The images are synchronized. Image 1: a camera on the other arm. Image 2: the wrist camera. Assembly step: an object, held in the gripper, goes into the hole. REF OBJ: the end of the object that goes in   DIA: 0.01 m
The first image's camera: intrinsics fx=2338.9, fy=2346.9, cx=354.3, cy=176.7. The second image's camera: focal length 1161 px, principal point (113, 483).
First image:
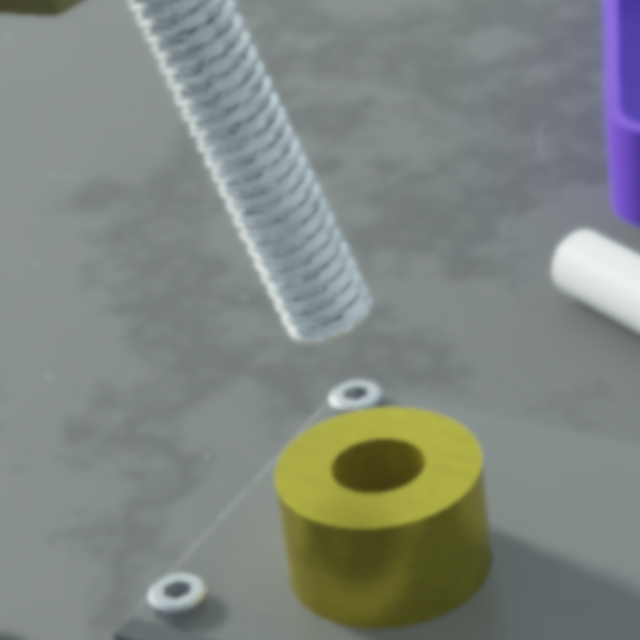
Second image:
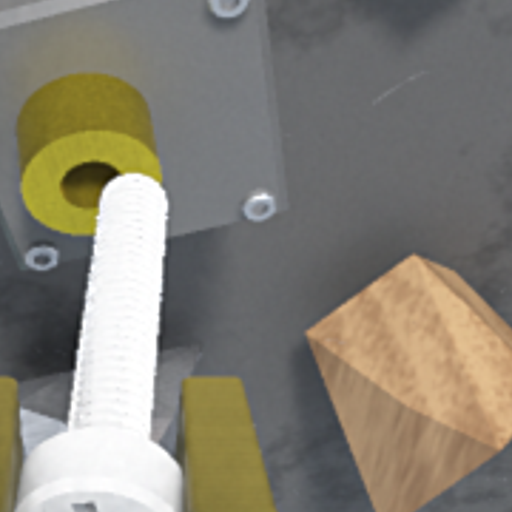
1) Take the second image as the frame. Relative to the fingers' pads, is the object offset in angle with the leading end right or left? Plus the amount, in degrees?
5° right

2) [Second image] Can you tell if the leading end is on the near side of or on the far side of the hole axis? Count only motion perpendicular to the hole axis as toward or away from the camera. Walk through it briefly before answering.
The second image: leading end at (133, 201), hole at (91, 185)
The first image: leading end at (331, 317), hole at (377, 465)
Let g be the gap along the axis, d the offset away from the second image's camera, and s the offset to the right in the second image
s ≈ 6.0 mm
In the second image it looks 3.2 mm out along the axis: 0.7 g + 0.71 d - 0.02 s = 3.2
In the first image it looks 16.5 mm out along the axis: 0.83 g - 0.35 d + 0.44 s = 16.5
Solving: g = 13.2 mm, d = -8.3 mm
Answer: Near side

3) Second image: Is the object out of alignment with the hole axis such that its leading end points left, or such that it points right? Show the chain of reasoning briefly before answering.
Leading end at (133, 201)
50 mm back along its center line: (107, 441)
If it were straight, that would be at (181, 491)
The difference has a component of 64.8 px left
At about 8.18 px/mm, that's 64.8 / 8.18 = 7.9 mm
Its tail end leans asin(7.9 / 50) = 9° that way, so its leading end points right
Answer: Right

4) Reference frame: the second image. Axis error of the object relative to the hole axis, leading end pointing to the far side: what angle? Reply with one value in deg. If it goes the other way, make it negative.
13
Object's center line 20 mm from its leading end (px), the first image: (259, 166)
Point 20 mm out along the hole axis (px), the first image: (357, 306)
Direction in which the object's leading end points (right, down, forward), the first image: [0.38, 0.82, 0.43]
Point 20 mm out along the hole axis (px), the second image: (105, 280)
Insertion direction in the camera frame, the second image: [-0.11, -0.85, 0.51]
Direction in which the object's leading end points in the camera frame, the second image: [0.07, -0.73, 0.68]
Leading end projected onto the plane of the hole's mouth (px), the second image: (123, 139)
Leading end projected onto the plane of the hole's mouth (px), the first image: (345, 418)

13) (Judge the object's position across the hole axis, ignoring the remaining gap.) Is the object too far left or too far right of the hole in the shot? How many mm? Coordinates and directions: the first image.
Left, 2.9 mm
